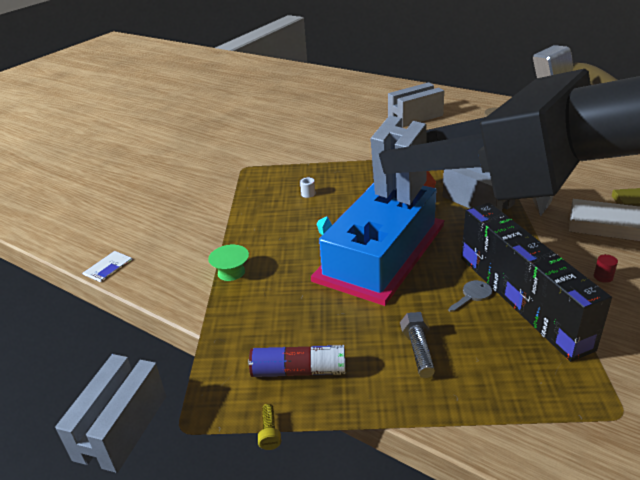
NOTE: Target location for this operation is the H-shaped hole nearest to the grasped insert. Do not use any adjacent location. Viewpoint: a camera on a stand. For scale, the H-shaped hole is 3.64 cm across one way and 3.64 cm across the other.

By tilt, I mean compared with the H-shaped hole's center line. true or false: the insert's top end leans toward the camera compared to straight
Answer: true
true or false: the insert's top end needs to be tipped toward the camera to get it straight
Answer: false
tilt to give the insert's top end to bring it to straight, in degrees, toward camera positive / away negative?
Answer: -11°
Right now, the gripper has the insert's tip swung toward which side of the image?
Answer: Right
